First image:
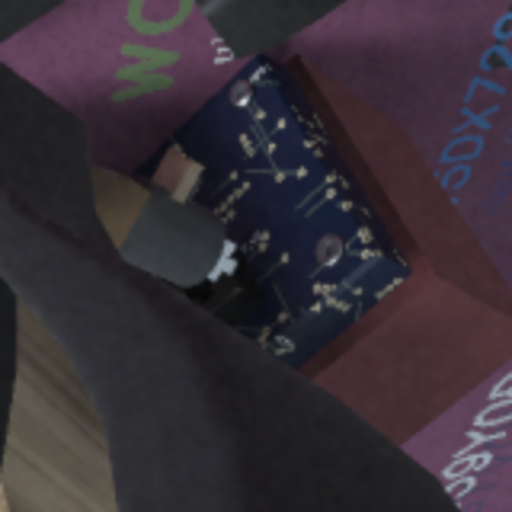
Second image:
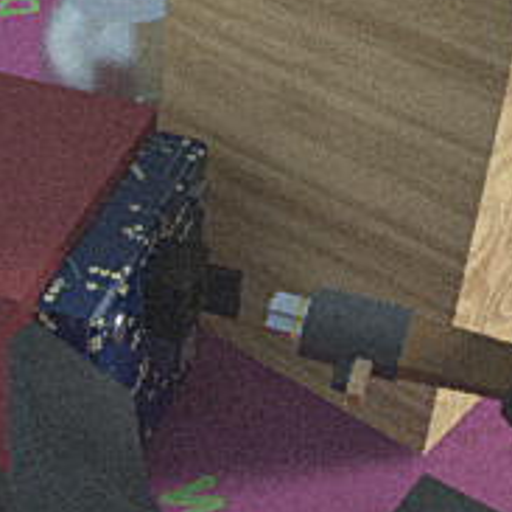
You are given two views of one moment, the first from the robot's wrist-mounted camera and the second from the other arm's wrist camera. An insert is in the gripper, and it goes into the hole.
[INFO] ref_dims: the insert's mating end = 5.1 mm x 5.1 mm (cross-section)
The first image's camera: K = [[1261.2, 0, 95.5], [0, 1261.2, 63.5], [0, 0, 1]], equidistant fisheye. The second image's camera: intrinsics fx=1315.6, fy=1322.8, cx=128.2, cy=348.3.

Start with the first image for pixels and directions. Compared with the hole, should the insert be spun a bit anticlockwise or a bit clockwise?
clockwise
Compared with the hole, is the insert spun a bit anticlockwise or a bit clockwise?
anticlockwise
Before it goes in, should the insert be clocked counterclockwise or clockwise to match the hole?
clockwise
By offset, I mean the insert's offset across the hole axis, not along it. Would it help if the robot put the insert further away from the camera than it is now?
Yes
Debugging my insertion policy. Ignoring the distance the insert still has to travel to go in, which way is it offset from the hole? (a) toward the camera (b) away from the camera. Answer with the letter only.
a
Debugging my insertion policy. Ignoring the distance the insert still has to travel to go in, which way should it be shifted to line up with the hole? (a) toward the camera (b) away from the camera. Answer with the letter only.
b
